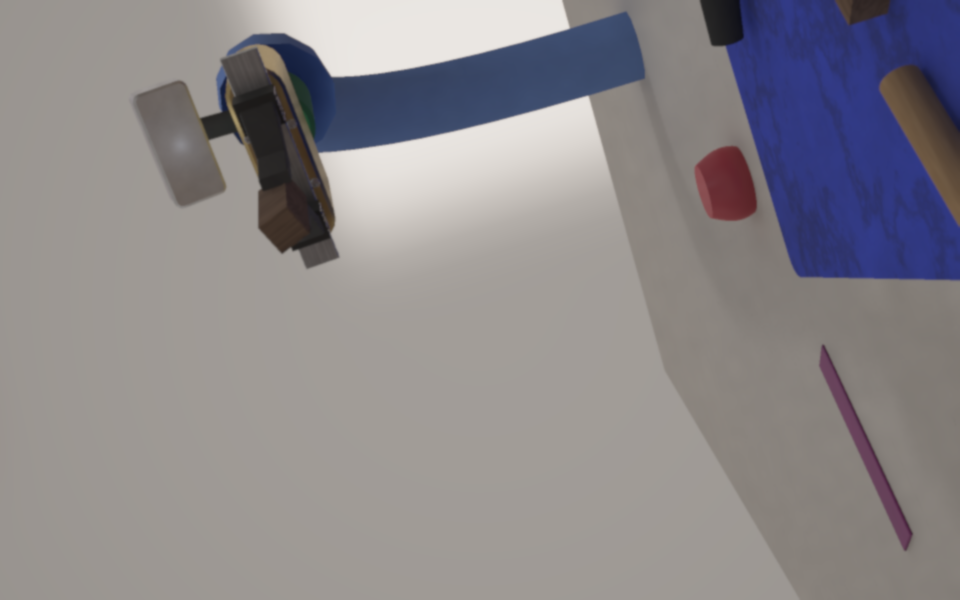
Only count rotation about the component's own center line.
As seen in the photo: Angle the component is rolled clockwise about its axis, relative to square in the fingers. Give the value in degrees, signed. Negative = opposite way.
-19

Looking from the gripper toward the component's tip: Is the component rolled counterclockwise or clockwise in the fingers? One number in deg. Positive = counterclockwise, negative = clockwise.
-19

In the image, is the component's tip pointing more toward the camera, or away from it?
toward

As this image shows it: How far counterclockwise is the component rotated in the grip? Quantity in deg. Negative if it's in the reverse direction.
19
